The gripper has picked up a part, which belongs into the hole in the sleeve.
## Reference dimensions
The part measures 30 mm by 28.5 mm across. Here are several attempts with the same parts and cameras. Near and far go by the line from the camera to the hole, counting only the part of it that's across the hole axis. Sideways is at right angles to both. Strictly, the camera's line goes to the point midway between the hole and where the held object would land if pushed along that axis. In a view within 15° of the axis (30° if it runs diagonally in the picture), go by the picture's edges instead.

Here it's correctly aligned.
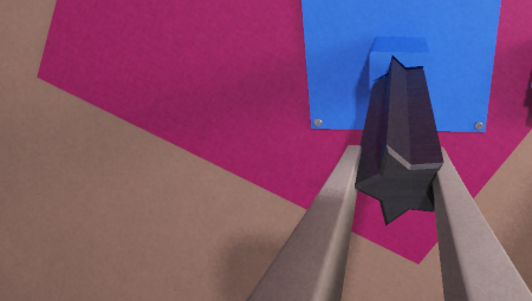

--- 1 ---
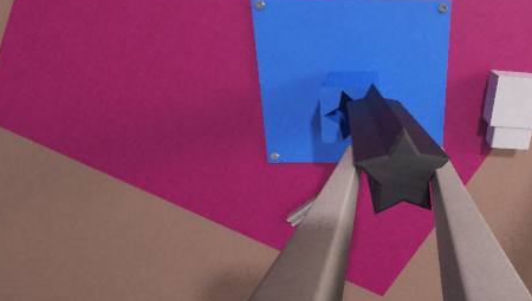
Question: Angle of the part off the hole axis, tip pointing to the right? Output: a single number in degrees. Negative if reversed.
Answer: -4
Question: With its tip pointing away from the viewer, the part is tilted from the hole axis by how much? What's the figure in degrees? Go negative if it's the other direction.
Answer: 7
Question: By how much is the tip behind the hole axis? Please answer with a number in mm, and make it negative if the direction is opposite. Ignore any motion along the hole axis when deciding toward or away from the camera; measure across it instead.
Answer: -6.7
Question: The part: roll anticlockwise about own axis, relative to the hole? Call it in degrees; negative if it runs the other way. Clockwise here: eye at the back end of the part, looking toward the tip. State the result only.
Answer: -17
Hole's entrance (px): [351, 115]

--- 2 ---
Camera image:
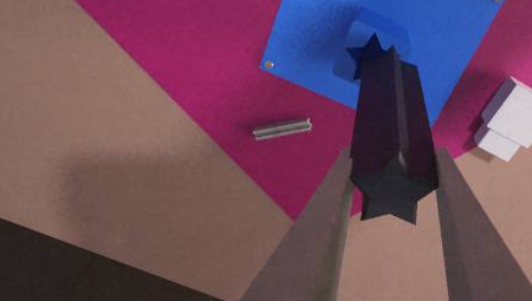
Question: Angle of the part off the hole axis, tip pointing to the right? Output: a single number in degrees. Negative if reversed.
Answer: -1
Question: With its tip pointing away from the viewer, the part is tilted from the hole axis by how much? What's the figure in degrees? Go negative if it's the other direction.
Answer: -3
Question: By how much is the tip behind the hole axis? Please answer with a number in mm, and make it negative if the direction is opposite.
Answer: 3.0
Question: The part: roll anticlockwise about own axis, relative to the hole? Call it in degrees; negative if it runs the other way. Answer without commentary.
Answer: 0
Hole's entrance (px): [371, 60]

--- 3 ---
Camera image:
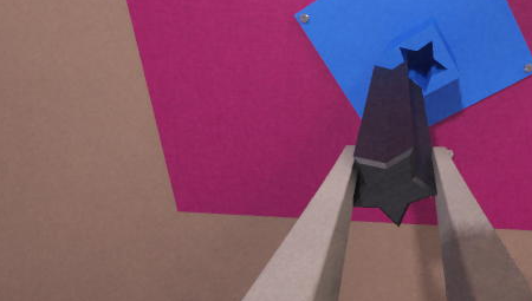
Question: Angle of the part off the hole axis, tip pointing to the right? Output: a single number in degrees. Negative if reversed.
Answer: -5
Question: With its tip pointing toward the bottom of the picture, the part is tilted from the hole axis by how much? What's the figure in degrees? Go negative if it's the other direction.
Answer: -2
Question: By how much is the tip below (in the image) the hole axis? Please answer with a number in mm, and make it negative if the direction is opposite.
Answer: 7.8
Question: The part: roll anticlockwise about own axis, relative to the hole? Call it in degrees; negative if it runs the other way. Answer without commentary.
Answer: -3
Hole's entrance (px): [420, 66]

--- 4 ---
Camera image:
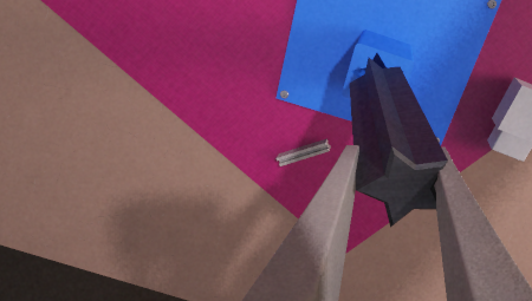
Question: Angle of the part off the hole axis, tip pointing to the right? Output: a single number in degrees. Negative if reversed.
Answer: -8
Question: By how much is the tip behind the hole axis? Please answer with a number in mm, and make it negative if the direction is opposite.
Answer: -2.0
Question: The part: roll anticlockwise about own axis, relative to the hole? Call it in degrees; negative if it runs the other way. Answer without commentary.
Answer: 17
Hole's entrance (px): [377, 79]

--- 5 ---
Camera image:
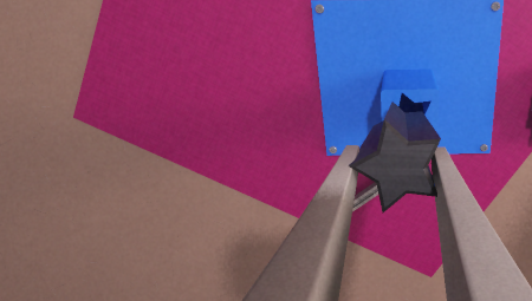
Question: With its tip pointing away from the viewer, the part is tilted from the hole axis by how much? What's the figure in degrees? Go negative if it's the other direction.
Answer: 16
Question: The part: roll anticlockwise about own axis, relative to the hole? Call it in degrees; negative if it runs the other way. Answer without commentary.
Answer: -2
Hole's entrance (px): [410, 115]

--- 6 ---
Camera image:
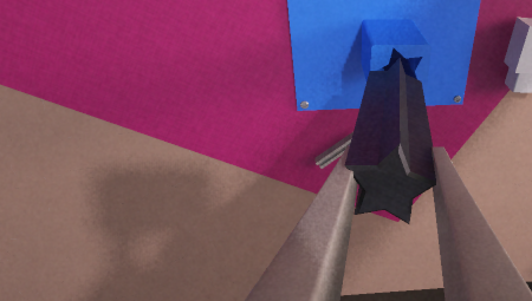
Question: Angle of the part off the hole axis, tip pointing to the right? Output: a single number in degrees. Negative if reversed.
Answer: 7
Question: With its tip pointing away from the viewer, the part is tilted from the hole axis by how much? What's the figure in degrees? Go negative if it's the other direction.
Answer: 13
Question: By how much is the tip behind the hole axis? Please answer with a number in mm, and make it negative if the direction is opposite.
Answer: -2.6
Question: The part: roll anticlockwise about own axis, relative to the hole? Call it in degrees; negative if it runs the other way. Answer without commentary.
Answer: -27
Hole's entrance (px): [400, 71]

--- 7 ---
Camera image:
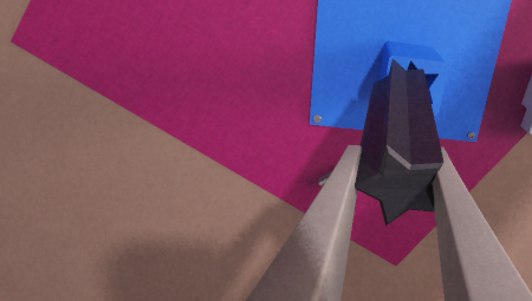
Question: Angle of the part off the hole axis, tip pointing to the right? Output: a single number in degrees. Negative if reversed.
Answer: 5
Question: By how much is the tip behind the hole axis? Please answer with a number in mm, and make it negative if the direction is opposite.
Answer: -8.7
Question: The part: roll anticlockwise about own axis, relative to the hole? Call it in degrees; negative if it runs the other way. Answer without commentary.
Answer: 8
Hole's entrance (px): [414, 86]
